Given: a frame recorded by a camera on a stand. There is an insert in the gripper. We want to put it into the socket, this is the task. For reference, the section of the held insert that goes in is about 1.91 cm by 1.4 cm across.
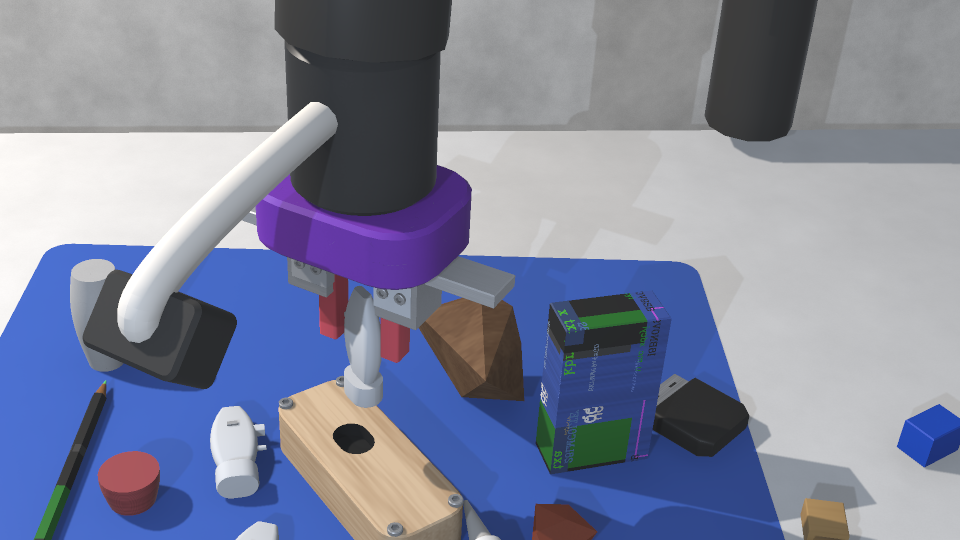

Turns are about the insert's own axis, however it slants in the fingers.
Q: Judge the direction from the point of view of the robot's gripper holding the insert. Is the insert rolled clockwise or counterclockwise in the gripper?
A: clockwise
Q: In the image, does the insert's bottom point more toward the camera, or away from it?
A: away
